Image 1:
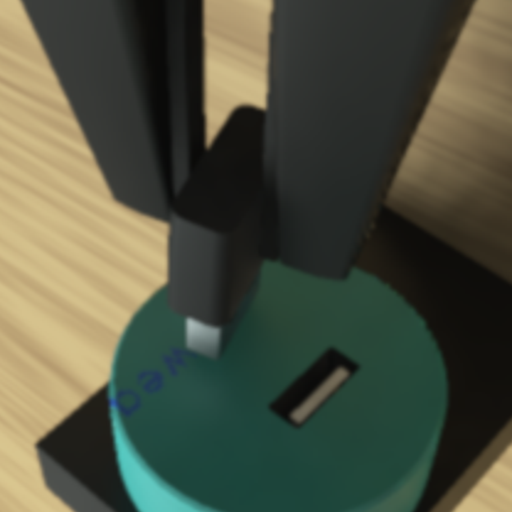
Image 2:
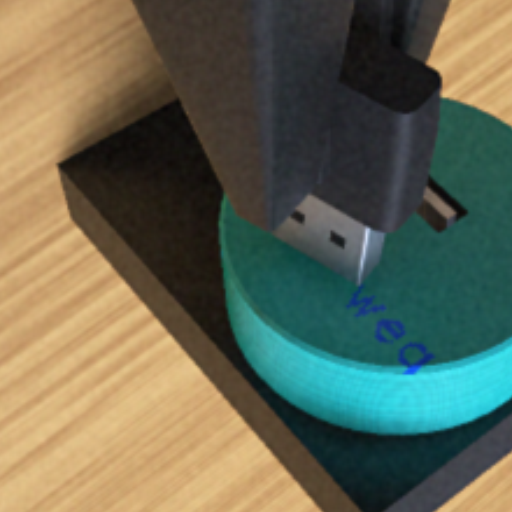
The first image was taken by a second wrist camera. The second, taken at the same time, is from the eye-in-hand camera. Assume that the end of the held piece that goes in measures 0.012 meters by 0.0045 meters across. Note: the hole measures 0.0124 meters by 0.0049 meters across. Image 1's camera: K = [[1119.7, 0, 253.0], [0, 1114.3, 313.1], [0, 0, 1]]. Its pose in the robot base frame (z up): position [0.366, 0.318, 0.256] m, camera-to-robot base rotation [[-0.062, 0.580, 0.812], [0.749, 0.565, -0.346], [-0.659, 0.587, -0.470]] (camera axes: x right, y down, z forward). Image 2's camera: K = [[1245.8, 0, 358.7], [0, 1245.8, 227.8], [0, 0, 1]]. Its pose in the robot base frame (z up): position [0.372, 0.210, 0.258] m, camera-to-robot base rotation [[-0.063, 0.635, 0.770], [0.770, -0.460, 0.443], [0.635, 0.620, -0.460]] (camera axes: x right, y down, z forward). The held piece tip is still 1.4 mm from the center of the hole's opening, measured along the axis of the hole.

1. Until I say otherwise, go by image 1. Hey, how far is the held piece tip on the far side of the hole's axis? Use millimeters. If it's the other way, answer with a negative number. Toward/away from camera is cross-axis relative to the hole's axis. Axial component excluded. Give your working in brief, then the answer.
Image 1: tip at (223, 318), hole at (314, 386)
Image 2: tip at (324, 247), hole at (419, 190)
Let g be the gap along the axis, d the offset away from image 1's camera, and s the offset to the right in image 1
s ≈ -11.7 mm
In image 1 it looks 7.1 mm out along the axis: 0.56 g + 0.83 d + 0.06 s = 7.1
In image 2 it looks -9.8 mm across the axis (right is positive): -0.99 d + 0.11 s = -9.8
Solving: g = 1.2 mm, d = 8.6 mm
Final answer: +8.6
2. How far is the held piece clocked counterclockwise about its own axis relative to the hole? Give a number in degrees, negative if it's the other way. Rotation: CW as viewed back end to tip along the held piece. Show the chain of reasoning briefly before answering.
Across its tip, its midline runs from (207, 311) to (239, 325)
Matched to the hole, that would run from (210, 308) to (236, 328)
So it's rolled about 17° counterclockwise
Final answer: +17
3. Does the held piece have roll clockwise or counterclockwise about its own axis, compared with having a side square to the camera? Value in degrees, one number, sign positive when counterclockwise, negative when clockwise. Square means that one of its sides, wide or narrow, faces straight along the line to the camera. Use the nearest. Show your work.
Across its tip, its midline runs from (207, 311) to (239, 325)
Square to the camera, that would run from (205, 317) to (241, 319)
So it's rolled about 22° clockwise
Final answer: -22
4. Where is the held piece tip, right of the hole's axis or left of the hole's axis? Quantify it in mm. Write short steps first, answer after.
Tip at (223, 318), hole at (314, 386)
Gap along the axis ≈ 1.4 mm
Pushed straight in, it lands at (223, 325)
Its miss has a component of 94.8 px left
Scale that way ≈ 8.11 px/mm
Offset = 94.8 / 8.11 = 11.7 mm
Final answer: left, 11.7 mm
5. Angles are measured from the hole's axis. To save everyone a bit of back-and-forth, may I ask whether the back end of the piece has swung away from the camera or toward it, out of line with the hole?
Toward
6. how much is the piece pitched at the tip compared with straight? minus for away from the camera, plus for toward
-4°
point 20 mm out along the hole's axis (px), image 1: (327, 282)
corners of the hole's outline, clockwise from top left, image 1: (266, 407), (331, 345), (362, 366), (297, 430)
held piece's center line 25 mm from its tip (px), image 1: (233, 190)
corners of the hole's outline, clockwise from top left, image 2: (369, 168), (400, 149), (470, 212), (438, 233)
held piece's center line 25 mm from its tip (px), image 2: (346, 86)
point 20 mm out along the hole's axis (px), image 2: (430, 68)
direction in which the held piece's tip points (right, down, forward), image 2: [-0.10, 0.63, 0.77]
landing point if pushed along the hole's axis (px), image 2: (324, 255)
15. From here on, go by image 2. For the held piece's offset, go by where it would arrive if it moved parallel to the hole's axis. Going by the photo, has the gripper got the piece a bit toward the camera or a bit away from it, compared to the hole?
A bit toward the camera, 10.1 mm.
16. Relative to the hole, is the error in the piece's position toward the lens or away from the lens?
Toward the lens
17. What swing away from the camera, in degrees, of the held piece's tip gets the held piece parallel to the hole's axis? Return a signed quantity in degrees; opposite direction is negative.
+2
